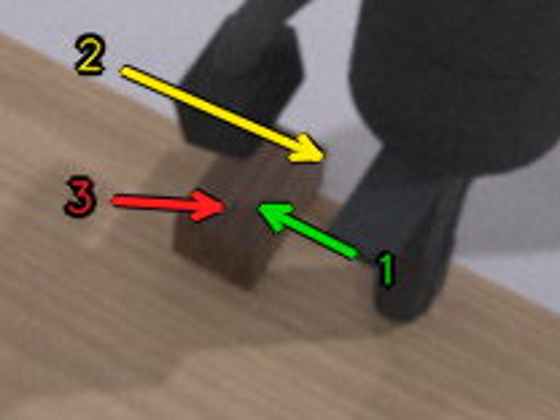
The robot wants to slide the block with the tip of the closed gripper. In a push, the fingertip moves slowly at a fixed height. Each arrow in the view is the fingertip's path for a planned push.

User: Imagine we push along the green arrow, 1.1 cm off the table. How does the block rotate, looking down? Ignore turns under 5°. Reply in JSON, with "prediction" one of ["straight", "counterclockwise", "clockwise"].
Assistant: {"prediction": "straight"}

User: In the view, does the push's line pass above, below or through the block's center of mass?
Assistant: Through it

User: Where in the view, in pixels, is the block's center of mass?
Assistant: (250, 199)

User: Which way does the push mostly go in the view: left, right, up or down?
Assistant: left

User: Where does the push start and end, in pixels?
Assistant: From (352, 253) to (263, 208)
